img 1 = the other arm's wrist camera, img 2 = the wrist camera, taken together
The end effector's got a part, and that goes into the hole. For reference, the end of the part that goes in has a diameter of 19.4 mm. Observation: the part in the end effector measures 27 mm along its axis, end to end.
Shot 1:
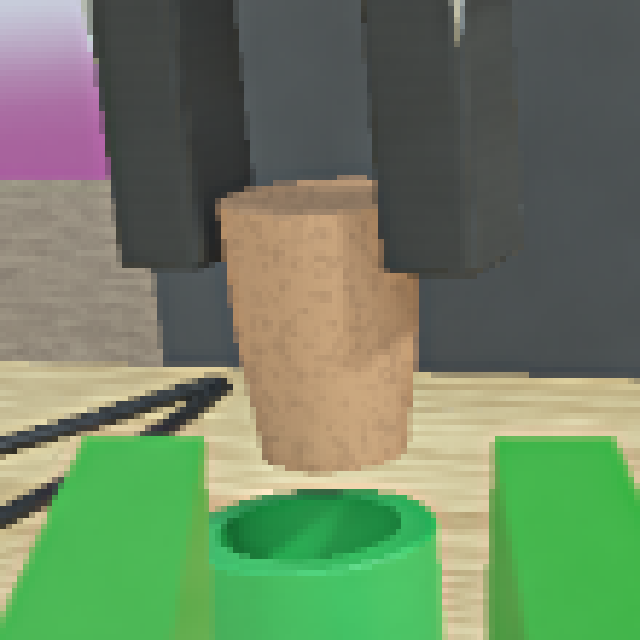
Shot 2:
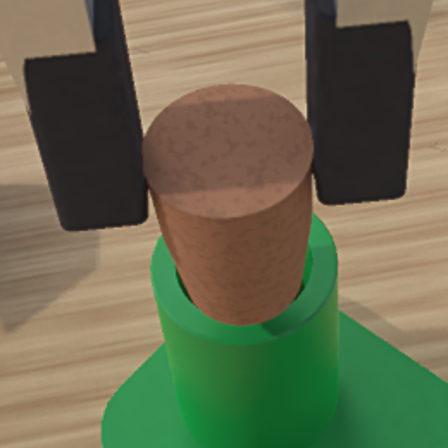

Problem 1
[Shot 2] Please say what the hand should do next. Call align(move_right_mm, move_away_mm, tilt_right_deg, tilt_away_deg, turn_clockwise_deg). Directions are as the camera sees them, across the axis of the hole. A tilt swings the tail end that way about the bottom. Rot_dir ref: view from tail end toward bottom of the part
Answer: align(0.2, 6.8, 1, 0, 0)
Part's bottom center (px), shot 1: (335, 450)
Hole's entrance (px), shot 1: (310, 527)
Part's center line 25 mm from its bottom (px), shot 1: (319, 220)
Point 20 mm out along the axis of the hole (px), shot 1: (294, 344)
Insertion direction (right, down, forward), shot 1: [0.08, 0.93, 0.36]
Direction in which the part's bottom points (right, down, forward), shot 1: [0.07, 0.93, 0.36]
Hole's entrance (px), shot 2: (243, 262)
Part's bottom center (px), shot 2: (243, 275)
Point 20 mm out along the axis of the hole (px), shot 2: (234, 175)
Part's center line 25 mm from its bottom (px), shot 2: (228, 160)
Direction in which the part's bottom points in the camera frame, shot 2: [0.08, 0.59, 0.80]
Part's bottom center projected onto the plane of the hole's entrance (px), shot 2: (246, 301)
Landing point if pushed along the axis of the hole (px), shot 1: (340, 507)
